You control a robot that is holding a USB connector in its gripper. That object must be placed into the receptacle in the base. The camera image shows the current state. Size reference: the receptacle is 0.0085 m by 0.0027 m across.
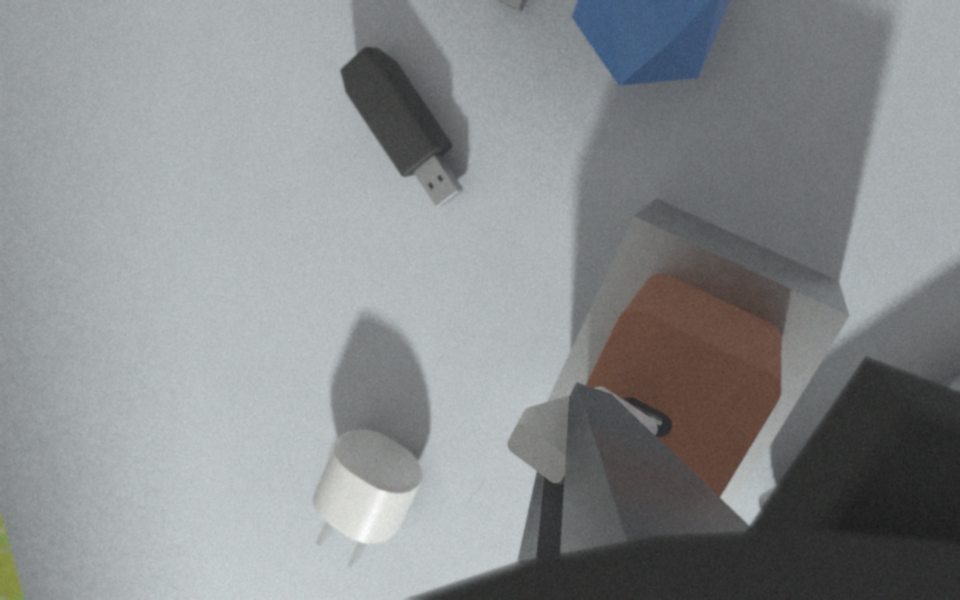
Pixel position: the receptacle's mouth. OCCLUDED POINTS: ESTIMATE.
(644, 417)
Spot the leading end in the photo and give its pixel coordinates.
(633, 412)
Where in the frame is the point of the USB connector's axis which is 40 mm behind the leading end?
(544, 450)
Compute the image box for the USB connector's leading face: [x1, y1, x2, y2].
[614, 397, 653, 428]
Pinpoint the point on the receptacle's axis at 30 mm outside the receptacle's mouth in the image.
(613, 489)
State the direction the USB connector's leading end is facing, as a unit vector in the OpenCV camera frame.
[0.49, -0.01, 0.87]
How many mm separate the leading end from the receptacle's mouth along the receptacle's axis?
3.9 mm
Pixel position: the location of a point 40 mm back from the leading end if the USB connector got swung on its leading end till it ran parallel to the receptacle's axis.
(582, 518)
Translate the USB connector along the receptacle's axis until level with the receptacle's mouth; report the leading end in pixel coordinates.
(636, 405)
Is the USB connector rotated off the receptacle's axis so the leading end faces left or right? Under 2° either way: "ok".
right
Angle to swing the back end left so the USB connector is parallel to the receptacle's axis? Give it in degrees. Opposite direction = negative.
-13
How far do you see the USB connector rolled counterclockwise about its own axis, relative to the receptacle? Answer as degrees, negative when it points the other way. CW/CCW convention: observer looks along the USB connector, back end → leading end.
-1
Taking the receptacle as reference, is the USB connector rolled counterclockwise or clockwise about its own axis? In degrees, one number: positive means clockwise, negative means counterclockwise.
+1
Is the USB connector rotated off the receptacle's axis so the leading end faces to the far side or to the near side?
far side
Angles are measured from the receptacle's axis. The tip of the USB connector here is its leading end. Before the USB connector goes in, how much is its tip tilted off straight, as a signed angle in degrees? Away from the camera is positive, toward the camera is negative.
+9°
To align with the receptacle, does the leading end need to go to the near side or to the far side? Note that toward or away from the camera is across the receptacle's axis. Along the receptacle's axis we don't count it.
far side
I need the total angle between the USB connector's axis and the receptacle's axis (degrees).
15°
